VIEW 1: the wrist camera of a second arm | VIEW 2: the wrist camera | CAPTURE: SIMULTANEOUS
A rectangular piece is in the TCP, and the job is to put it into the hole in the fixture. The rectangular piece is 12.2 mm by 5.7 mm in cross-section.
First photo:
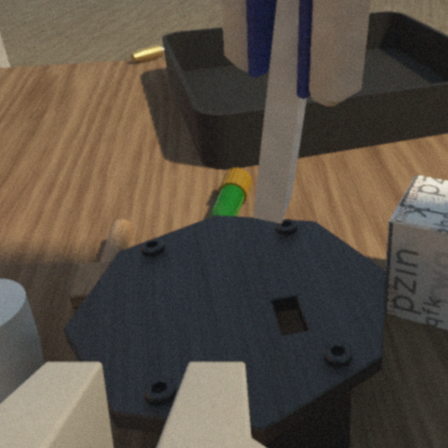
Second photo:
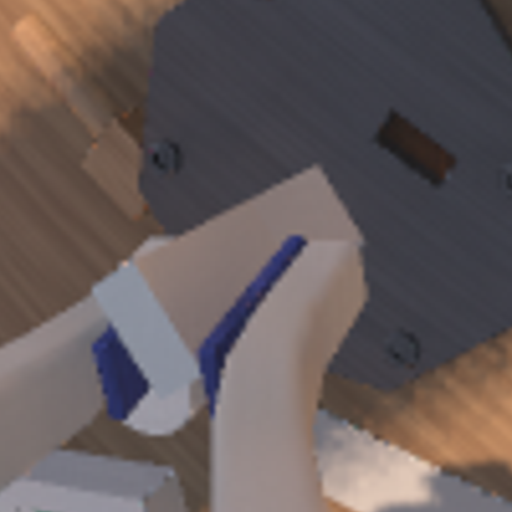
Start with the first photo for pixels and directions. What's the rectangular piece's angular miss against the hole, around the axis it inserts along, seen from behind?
23 degrees clockwise

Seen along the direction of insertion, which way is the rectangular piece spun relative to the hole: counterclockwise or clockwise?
It's spun clockwise.

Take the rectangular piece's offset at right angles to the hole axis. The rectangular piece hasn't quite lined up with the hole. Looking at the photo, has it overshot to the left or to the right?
It has overshot to the left.

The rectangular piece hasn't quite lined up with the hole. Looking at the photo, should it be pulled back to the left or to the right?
It should be pulled back to the right.

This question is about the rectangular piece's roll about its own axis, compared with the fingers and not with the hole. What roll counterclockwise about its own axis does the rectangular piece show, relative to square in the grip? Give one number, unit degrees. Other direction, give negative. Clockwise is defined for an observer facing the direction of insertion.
+30
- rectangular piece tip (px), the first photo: (273, 205)
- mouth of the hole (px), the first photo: (289, 314)
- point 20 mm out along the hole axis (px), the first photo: (285, 243)
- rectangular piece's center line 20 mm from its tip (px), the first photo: (285, 114)
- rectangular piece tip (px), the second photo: (324, 214)
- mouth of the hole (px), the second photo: (414, 150)
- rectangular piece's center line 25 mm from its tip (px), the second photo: (258, 257)
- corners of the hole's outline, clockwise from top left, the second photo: (392, 110), (456, 159), (436, 189), (373, 140)
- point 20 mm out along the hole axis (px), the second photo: (363, 186)
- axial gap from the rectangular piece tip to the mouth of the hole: 29.5 mm
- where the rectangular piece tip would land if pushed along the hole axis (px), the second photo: (404, 157)
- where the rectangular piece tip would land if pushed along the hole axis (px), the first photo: (280, 313)

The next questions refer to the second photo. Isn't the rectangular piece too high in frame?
No
